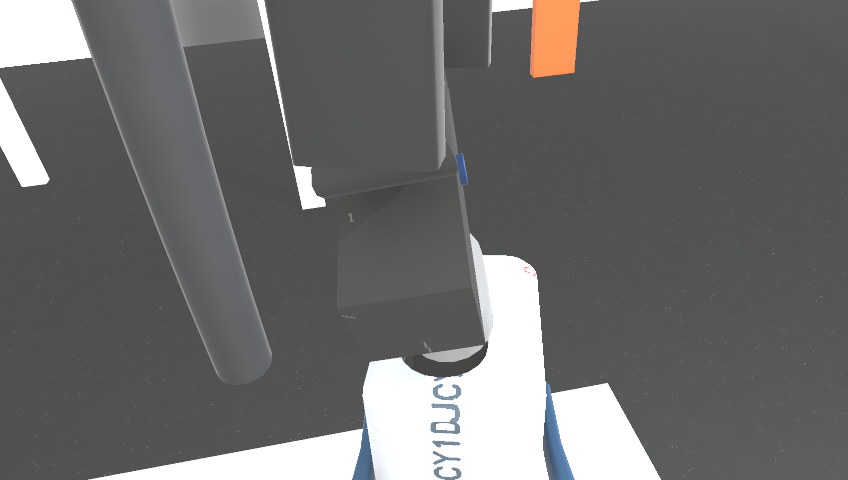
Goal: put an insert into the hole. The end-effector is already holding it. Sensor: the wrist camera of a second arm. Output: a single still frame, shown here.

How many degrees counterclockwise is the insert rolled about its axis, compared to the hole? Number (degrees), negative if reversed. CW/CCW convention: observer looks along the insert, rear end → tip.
+7.8
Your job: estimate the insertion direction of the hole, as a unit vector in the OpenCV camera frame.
[0.05, 0.85, 0.53]
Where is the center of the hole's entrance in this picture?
[445, 332]
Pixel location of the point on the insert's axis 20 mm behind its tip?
[431, 253]
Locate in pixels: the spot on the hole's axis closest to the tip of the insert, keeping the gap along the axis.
[444, 310]
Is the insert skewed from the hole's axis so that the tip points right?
yes
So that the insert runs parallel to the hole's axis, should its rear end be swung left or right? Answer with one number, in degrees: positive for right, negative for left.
+7.8
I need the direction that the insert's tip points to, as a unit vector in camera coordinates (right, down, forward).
[0.18, 0.58, 0.80]
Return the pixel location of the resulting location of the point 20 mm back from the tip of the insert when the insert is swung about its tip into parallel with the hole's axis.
[445, 224]
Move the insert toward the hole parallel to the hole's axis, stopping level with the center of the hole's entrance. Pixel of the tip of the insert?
[449, 328]
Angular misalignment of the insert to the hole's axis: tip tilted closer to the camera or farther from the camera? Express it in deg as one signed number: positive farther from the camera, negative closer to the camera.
+21.6
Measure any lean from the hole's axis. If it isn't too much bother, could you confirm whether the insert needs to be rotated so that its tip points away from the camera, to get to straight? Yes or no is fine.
No
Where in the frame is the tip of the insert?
[448, 307]
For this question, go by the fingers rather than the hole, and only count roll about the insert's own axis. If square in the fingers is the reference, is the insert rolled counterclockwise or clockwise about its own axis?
counterclockwise
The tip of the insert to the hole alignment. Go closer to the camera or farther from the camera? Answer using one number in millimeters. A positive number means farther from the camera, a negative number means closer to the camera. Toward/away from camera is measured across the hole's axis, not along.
-1.0
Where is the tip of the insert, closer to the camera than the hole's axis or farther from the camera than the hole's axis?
farther
